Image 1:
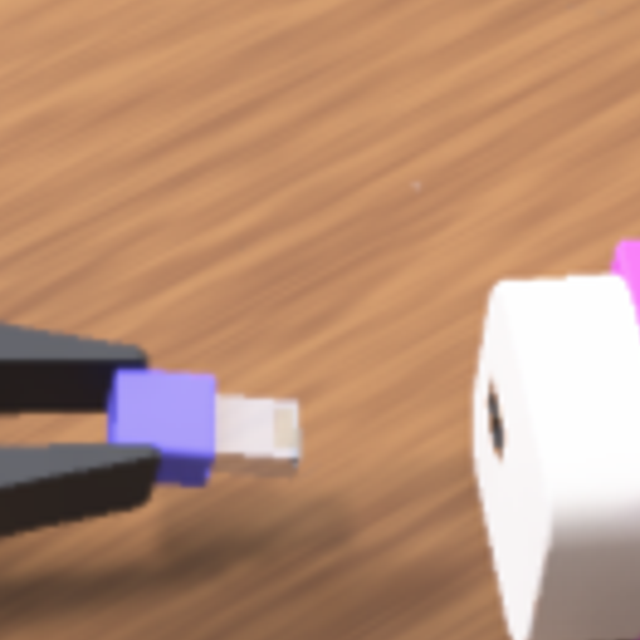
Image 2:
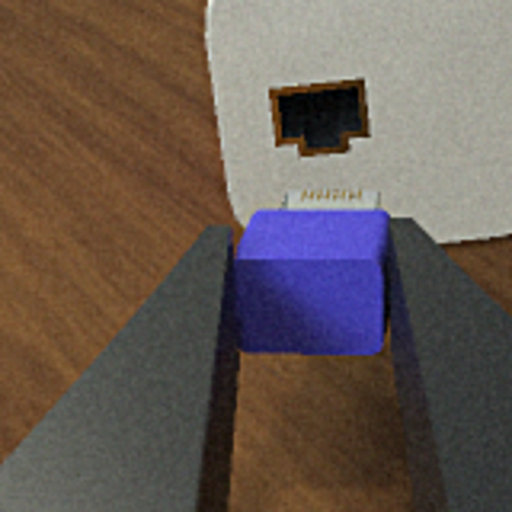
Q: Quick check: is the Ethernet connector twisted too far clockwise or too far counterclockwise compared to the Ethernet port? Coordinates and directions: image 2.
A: clockwise
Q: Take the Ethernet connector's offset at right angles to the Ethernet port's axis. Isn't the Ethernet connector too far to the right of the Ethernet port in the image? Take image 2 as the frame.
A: Yes
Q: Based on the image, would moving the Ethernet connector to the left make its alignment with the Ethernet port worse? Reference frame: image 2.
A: No
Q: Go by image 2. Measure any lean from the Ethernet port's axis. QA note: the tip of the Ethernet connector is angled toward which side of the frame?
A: Right
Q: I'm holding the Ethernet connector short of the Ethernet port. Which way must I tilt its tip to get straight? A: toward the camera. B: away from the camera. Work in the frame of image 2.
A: A
